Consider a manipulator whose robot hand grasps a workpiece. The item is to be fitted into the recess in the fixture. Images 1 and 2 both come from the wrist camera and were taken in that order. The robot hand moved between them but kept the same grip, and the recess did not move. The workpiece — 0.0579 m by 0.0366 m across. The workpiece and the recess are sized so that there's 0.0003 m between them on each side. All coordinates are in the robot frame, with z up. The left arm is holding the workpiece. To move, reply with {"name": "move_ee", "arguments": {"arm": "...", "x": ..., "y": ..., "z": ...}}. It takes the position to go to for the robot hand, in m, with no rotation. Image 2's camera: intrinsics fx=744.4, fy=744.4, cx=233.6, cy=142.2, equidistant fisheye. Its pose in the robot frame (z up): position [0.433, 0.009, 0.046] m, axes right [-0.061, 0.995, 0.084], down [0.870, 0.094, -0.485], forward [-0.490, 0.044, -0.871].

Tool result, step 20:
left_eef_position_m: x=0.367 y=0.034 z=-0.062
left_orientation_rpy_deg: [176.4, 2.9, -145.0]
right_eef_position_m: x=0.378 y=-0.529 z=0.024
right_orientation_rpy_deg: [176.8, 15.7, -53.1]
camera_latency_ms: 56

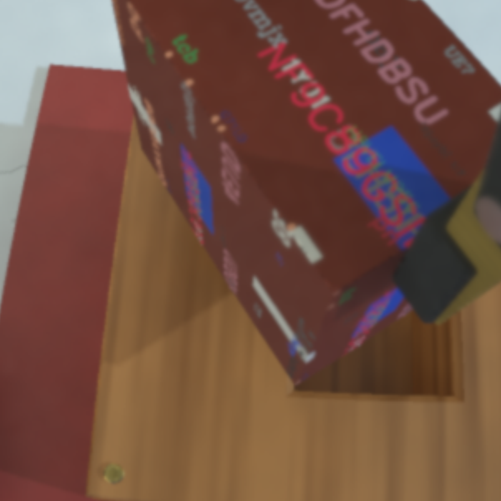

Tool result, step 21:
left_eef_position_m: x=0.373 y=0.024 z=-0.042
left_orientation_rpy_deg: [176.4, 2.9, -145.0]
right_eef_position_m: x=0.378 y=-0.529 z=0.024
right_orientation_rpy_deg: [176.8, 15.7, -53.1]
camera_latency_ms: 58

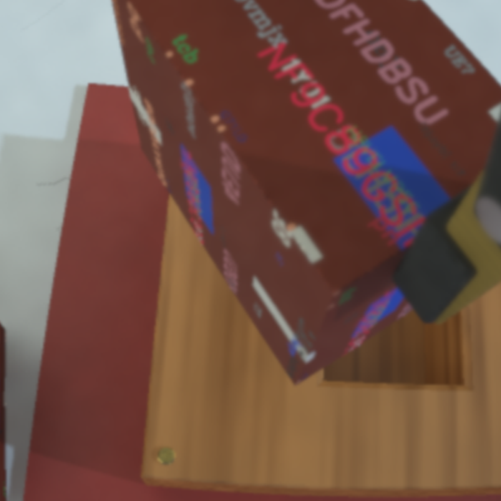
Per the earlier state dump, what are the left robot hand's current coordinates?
x=0.373 y=0.024 z=-0.042
